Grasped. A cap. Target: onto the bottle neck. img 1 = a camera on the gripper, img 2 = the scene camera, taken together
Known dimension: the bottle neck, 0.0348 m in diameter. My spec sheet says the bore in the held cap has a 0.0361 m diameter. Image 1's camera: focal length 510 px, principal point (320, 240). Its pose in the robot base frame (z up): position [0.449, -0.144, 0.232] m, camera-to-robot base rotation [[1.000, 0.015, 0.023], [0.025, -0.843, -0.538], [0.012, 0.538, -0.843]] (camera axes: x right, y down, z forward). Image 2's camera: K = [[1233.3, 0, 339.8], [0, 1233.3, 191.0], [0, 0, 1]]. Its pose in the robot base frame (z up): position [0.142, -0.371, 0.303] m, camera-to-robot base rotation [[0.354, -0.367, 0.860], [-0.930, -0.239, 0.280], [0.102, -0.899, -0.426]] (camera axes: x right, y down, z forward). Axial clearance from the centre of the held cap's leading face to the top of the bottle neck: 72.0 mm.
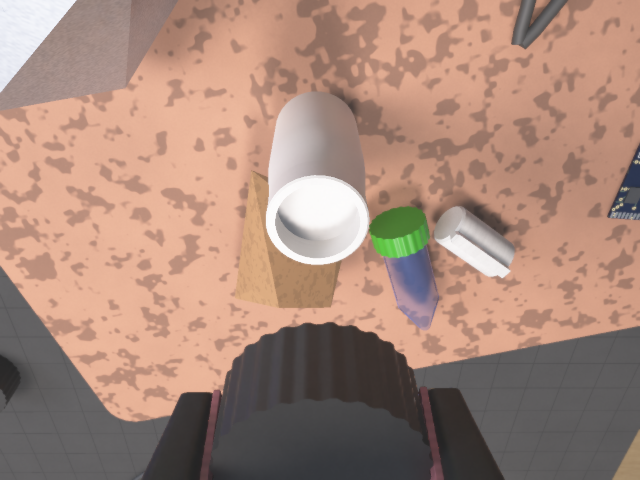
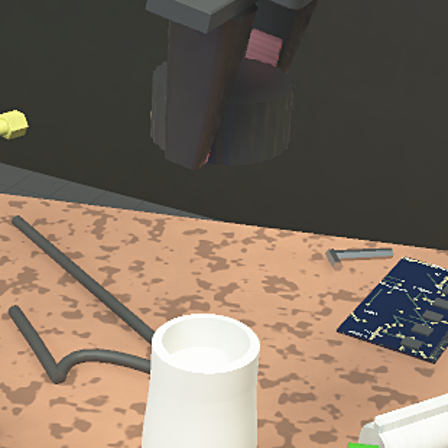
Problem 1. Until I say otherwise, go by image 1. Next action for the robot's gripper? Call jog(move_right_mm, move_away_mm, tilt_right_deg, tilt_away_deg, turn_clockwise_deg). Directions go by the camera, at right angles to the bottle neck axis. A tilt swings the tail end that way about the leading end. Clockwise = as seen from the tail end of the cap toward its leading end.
jog(0.0, -0.1, 0, 0, 0)
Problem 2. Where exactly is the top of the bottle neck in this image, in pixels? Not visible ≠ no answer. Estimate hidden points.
(317, 223)
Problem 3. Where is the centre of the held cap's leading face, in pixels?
(320, 394)
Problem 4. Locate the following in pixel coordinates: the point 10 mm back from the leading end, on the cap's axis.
(320, 433)
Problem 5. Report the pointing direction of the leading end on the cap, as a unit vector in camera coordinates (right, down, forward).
[-0.01, -0.54, 0.84]
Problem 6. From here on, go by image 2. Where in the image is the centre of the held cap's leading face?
(220, 136)
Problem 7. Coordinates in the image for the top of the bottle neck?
(206, 340)
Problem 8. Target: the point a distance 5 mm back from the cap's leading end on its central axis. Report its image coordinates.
(221, 121)
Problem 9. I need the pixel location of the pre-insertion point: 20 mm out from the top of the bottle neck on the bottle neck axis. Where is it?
(209, 287)
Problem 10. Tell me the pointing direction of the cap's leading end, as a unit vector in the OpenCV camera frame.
[-0.10, 0.90, 0.43]
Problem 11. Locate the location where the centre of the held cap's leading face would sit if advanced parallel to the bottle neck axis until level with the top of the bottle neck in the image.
(206, 341)
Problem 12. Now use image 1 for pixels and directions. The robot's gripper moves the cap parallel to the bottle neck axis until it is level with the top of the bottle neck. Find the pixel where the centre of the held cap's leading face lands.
(317, 223)
